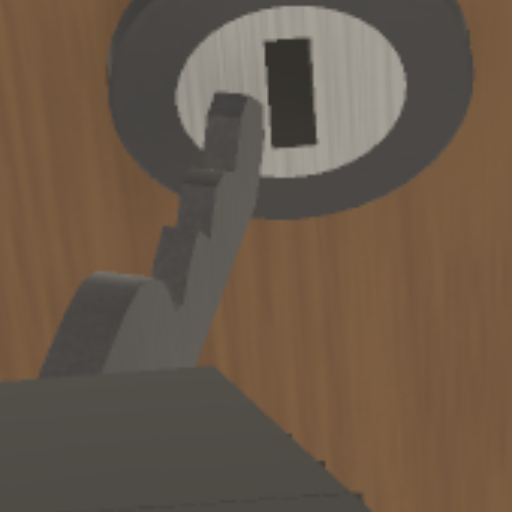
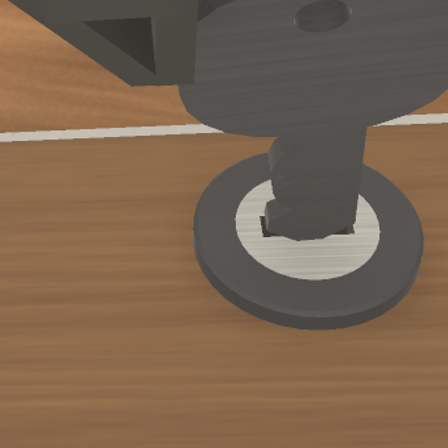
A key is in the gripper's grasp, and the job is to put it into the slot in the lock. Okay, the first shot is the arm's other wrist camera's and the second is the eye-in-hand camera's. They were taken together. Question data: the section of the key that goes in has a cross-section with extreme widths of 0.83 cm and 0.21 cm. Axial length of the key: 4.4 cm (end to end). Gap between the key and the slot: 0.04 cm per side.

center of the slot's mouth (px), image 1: x=291, y=93
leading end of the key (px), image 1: x=247, y=119
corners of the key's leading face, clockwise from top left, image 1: x=229, y=101, x=262, y=104, x=264, y=136, x=231, y=133
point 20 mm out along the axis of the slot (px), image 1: x=312, y=326
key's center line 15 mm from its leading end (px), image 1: x=187, y=272
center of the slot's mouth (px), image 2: x=306, y=225
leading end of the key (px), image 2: x=308, y=230
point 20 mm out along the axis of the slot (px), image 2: x=325, y=80
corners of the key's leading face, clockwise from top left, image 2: x=294, y=222, x=319, y=219, x=322, y=238, x=297, y=241
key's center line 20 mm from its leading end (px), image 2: x=313, y=132
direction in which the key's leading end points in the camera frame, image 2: [0.22, 0.49, 0.85]
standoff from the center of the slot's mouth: 2.5 mm
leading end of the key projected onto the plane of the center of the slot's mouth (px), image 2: x=306, y=246
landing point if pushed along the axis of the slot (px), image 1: x=245, y=92

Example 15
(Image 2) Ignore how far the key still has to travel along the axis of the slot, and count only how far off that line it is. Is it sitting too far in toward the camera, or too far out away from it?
Too far in toward the camera

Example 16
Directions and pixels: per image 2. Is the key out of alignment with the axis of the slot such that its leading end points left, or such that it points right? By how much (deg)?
right, 2 degrees

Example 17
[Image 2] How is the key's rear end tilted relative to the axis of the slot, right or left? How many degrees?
left, 2 degrees

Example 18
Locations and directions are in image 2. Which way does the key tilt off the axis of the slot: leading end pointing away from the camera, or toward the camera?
away

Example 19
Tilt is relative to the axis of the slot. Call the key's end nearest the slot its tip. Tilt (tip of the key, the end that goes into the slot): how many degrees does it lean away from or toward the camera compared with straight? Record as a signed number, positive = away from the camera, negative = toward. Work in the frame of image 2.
17°

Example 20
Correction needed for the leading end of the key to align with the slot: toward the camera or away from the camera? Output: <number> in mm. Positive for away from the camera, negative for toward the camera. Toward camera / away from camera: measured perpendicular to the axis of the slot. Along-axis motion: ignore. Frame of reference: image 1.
+0.5
